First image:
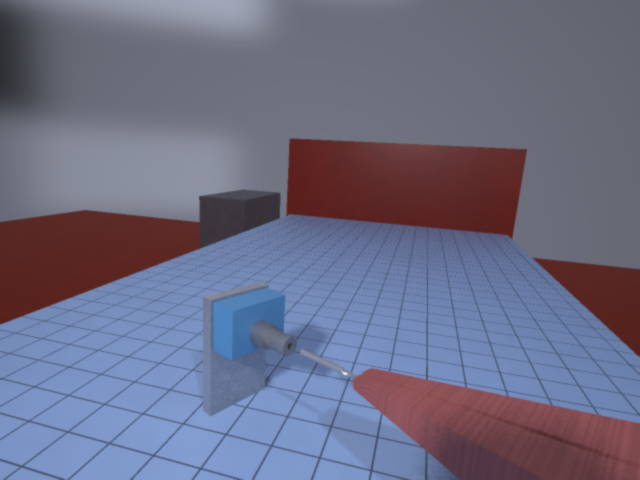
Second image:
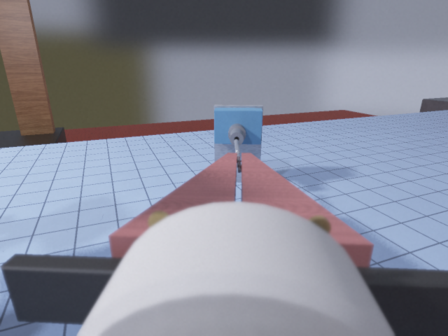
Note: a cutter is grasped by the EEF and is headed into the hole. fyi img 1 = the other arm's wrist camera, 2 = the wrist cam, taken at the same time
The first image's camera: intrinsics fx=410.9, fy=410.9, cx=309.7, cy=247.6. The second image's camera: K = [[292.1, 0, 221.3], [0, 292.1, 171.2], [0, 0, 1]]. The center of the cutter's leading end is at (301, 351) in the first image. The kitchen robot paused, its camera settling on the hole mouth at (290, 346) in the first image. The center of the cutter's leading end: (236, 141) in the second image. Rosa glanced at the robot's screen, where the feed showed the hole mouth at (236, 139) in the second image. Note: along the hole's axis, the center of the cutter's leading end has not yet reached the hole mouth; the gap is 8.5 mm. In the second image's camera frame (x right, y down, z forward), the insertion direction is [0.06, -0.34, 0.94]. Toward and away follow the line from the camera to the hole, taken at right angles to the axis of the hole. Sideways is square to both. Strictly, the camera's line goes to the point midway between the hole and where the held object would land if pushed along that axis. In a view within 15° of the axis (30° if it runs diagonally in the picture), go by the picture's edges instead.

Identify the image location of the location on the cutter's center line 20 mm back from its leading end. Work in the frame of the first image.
(332, 366)
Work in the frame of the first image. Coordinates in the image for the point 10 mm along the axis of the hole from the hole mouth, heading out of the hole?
(303, 353)
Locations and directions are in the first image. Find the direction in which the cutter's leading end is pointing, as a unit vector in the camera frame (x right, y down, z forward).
[-0.79, -0.22, 0.58]
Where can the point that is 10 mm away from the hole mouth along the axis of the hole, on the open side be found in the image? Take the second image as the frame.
(236, 142)
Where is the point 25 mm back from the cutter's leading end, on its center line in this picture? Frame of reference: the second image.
(237, 152)
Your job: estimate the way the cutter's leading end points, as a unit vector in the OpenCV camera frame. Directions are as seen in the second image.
[0.00, -0.38, 0.92]
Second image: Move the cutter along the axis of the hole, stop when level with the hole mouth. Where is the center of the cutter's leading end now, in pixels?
(236, 138)
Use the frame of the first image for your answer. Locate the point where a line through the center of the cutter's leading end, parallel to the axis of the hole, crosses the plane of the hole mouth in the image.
(289, 346)
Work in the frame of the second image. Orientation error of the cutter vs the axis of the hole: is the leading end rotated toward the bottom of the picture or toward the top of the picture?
Up
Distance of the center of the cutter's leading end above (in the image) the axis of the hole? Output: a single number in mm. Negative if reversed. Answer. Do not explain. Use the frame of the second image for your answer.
0.4
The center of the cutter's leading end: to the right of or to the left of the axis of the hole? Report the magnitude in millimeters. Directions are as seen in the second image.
Left, 0.3 mm
